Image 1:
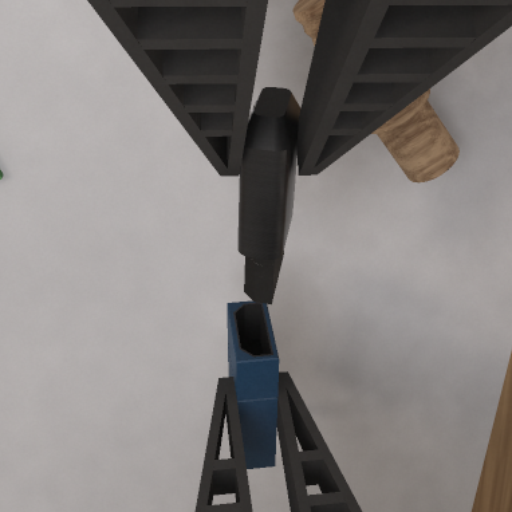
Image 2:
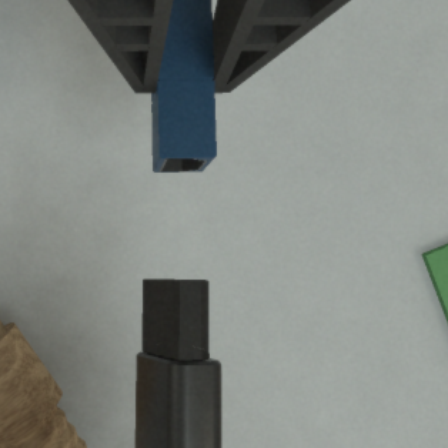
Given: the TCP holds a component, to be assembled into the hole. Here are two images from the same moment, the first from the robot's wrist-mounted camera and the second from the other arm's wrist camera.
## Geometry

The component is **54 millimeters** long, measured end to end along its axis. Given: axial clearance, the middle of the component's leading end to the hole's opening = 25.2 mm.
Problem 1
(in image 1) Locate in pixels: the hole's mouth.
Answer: x=252, y=329
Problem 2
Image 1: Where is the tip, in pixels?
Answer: x=263, y=277
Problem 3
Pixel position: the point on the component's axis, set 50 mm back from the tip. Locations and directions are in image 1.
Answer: x=272, y=116
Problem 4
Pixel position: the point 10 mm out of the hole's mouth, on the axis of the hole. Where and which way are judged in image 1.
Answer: x=252, y=304
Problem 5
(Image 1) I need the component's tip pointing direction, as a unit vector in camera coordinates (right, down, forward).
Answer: [-0.01, 0.81, 0.58]
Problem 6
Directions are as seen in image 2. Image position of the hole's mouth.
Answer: x=182, y=165
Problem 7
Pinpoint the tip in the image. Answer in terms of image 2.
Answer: x=177, y=279
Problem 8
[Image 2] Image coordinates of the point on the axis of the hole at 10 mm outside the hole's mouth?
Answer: x=183, y=209
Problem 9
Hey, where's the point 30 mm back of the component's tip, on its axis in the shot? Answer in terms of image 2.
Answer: x=176, y=428
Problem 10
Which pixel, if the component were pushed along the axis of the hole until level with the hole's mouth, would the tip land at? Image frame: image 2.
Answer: x=174, y=162
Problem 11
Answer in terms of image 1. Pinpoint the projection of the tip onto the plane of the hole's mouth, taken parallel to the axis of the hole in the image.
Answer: x=262, y=342
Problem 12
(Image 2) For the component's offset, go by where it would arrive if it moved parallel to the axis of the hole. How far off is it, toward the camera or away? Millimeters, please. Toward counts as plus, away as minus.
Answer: +6 mm
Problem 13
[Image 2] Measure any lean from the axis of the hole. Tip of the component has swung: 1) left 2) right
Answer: 2
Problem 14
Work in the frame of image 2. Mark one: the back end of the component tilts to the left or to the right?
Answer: left
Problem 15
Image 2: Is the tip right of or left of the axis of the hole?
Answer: Left
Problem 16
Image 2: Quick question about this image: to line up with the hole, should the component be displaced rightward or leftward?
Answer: It should be displaced rightward.
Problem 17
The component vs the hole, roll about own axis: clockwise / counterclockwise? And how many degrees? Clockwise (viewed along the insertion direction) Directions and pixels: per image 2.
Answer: Clockwise, 19 deg
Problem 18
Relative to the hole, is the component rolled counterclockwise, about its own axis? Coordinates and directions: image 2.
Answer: No
